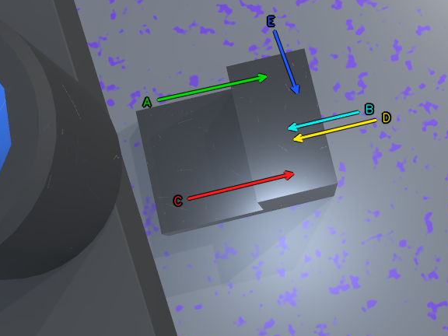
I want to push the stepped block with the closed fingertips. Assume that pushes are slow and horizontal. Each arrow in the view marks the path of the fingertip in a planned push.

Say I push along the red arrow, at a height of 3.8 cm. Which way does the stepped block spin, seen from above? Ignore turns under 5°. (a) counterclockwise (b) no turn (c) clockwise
a
